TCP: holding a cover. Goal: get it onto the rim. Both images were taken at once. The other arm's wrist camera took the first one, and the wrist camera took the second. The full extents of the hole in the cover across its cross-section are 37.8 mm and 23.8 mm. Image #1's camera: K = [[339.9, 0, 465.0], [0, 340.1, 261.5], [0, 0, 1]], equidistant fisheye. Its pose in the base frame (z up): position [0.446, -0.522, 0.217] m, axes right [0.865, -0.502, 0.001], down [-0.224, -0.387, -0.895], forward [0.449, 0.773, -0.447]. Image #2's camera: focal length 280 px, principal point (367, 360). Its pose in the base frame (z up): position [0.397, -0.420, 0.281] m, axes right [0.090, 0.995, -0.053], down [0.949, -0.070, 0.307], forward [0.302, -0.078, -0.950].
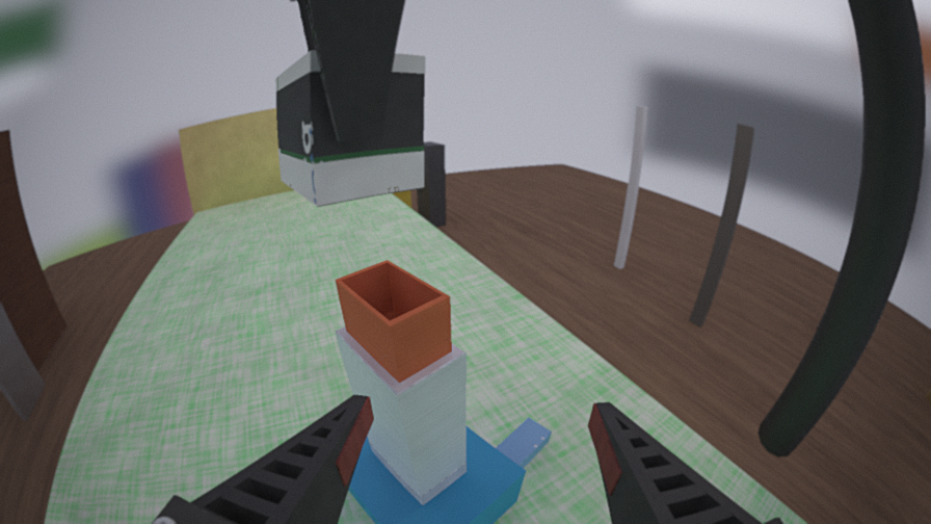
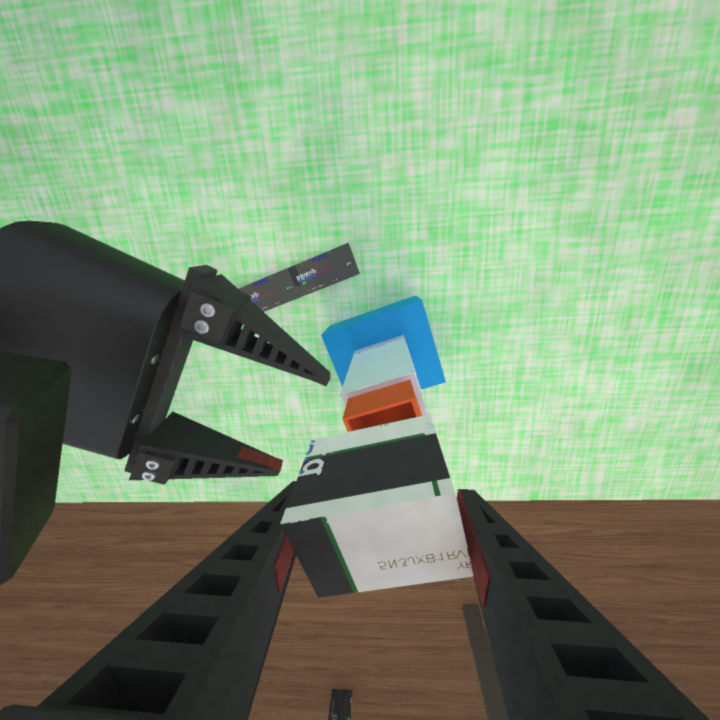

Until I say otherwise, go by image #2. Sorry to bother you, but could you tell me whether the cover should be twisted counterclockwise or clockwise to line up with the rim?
Counterclockwise

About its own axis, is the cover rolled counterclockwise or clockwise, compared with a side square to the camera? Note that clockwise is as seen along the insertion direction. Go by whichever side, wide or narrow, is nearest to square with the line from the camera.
Counterclockwise

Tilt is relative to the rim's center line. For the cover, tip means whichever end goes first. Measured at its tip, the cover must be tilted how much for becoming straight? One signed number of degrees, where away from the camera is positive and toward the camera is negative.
+2°

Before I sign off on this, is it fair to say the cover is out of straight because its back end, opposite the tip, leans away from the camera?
Yes

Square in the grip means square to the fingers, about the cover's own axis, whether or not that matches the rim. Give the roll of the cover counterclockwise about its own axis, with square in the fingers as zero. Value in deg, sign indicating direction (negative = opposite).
16

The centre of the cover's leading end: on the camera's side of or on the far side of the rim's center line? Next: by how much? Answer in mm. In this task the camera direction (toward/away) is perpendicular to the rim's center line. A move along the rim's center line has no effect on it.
Camera's side, 10.7 mm

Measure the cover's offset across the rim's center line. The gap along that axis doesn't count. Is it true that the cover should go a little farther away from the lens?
Yes

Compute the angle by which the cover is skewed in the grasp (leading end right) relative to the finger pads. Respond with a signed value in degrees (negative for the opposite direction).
-1

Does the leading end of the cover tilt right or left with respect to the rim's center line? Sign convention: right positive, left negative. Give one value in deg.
-1
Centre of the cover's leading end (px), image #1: (342, 183)
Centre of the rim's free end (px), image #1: (388, 287)
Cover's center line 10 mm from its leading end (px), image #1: (340, 148)
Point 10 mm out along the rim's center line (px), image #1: (385, 261)
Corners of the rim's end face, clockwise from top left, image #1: (334, 279), (387, 259), (450, 296), (390, 326)
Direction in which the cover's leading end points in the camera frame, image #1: [-0.03, 0.91, 0.42]
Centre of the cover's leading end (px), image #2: (379, 459)
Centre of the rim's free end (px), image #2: (385, 428)
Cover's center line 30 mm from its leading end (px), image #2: (379, 538)
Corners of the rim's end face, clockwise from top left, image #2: (342, 419), (414, 397), (428, 438), (358, 456)
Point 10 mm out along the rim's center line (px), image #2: (385, 440)
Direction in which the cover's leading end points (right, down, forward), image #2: [0.04, -0.35, 0.94]
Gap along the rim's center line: 37.9 mm
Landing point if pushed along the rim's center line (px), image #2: (380, 409)
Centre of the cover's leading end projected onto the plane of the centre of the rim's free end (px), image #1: (359, 297)
